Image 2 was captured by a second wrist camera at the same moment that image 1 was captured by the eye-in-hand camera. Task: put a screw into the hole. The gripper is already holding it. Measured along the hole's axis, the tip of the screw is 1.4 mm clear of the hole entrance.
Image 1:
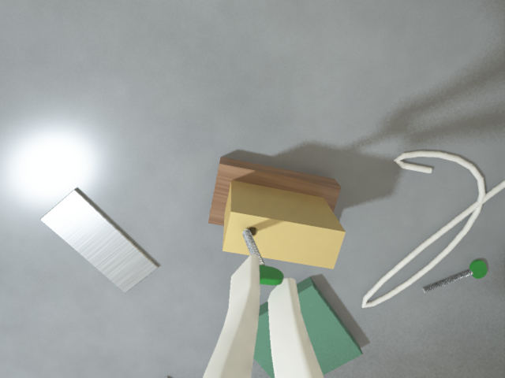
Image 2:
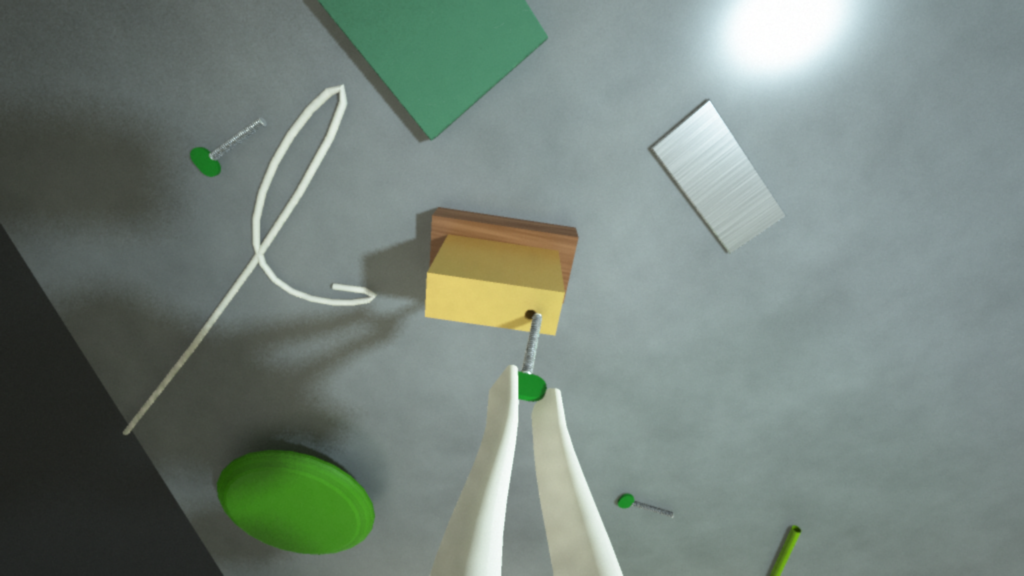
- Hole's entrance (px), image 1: [252, 231]
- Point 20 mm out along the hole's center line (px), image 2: [530, 342]
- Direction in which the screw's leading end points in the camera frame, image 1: [-0.17, -0.27, 0.95]
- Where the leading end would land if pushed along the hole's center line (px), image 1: [246, 231]
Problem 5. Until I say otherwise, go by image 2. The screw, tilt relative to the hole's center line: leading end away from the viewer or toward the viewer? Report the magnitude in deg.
4 degrees toward
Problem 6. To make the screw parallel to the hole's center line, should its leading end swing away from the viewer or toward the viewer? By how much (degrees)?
4 degrees away
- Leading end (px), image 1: [246, 232]
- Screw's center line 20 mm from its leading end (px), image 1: [254, 251]
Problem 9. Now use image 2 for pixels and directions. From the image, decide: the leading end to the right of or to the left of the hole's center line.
Right
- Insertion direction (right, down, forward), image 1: [-0.05, -0.34, 0.94]
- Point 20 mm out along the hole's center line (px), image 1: [254, 253]
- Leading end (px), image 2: [537, 316]
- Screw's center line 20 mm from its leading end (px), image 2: [531, 347]
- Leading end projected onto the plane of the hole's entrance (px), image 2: [537, 315]
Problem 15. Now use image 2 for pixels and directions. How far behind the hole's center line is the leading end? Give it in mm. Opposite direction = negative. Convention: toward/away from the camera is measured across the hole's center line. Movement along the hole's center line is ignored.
0.1
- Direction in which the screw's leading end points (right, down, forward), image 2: [0.16, -0.52, 0.84]
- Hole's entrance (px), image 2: [530, 315]
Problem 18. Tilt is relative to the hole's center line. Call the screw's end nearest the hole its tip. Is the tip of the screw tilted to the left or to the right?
The tip is tilted to the right.
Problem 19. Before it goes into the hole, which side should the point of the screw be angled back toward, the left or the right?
It should be angled back toward the left.
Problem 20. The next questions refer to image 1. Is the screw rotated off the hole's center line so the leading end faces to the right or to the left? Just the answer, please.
Left
